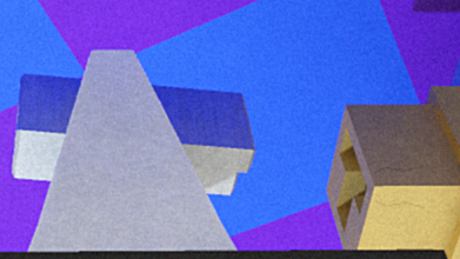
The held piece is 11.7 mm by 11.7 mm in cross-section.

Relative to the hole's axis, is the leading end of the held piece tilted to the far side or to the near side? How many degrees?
4° to the far side

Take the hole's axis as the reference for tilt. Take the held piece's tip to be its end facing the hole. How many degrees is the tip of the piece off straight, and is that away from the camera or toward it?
4°, away from the camera

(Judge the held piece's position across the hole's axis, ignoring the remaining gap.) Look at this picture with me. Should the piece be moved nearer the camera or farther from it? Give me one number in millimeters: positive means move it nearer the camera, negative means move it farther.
-16 mm

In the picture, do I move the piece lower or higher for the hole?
Move it lower in the picture.

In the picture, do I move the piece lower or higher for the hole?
Move it lower in the picture.

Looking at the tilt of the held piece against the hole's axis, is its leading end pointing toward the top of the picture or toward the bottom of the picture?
Down

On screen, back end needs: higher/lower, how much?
Lower, 5°

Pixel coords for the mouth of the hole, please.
(348, 188)

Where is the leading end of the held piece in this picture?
(240, 154)

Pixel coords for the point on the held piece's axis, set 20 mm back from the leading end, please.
(92, 141)

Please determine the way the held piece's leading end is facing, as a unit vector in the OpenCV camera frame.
[0.99, 0.09, 0.09]

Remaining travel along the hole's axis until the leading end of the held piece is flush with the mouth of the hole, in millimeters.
19 mm

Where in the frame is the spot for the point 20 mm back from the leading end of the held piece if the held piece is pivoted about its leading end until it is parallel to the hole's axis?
(91, 154)

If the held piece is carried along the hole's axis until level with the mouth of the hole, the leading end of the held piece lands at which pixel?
(381, 153)
